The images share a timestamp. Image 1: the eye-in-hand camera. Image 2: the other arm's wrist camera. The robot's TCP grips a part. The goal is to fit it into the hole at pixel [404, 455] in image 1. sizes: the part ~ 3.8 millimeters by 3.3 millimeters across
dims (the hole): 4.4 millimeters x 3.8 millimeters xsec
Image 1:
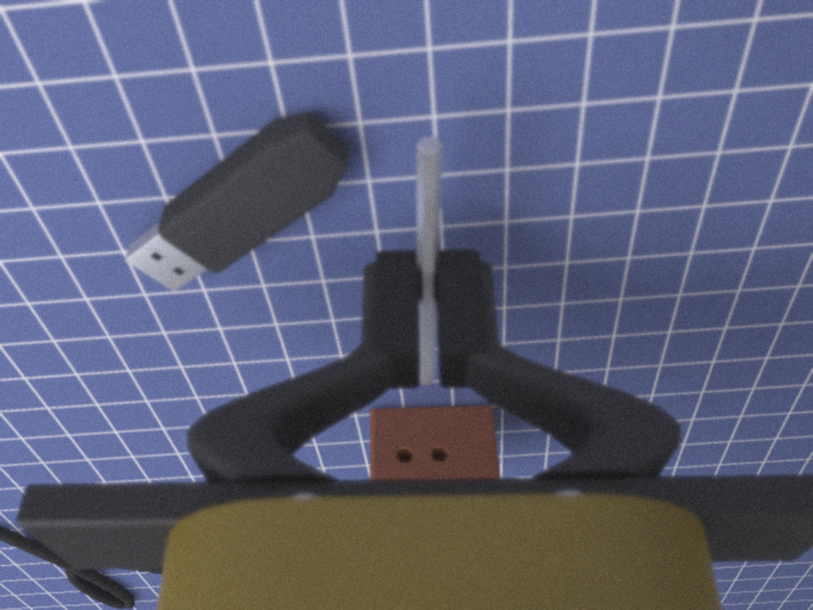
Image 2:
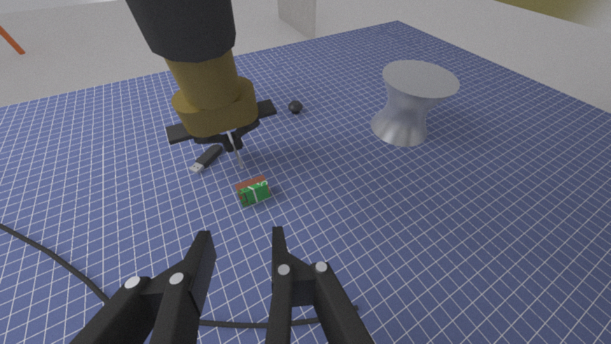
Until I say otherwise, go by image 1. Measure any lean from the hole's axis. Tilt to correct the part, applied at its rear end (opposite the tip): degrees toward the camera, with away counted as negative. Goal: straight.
-7°

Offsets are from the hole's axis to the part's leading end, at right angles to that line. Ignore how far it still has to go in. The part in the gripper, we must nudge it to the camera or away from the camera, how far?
To the camera, 2.1 mm.

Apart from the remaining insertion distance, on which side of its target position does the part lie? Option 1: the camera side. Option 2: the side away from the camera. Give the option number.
2

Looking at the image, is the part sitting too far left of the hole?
No
